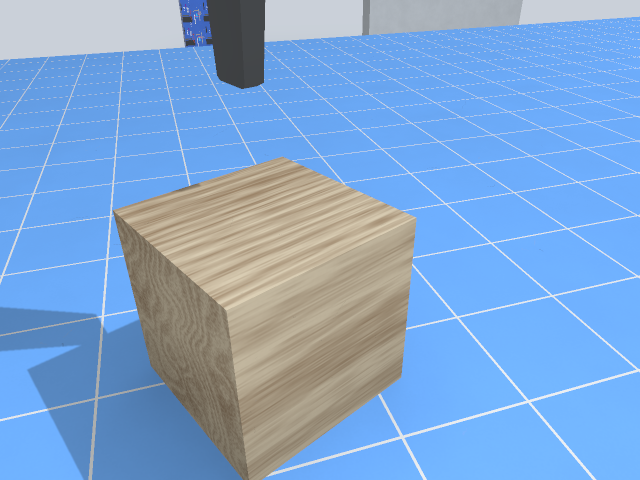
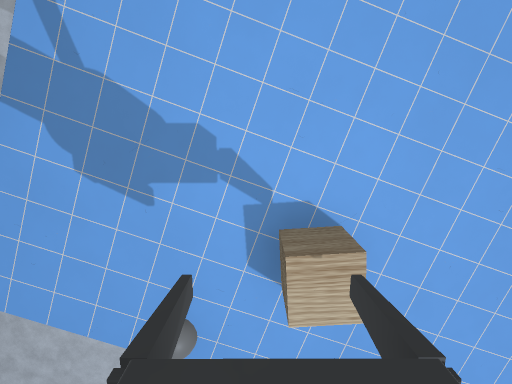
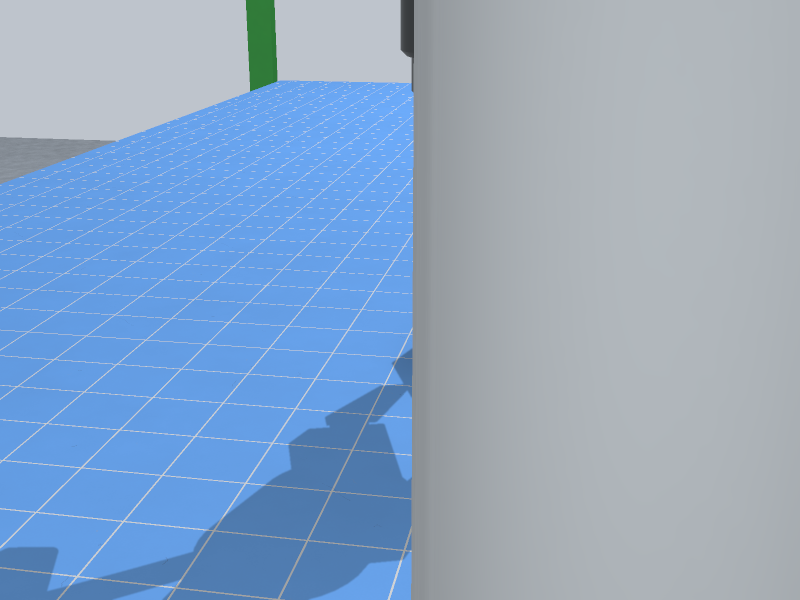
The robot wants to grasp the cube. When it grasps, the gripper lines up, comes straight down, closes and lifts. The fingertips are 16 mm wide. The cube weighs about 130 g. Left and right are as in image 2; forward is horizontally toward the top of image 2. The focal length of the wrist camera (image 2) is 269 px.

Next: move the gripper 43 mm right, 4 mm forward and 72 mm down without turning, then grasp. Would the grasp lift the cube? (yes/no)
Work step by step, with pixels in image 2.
Open fingertips: (259, 237) and (371, 237)
Their height above the table: 18 mm
Way in: clear.
The fingers overlap it by 42 mm from their tips.
Width at the pads: 60 mm
Once gripped, the pads press on it head-on.
Weight: about 130 g
Center of mass: (317, 271), 28 mm horizontally from the middle of where it's gripped
The pads can hold that.
Answer: yes

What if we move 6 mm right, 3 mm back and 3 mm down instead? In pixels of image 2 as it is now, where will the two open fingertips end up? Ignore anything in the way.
(203, 286) and (358, 286)

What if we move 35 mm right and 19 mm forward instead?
(246, 257) and (408, 256)
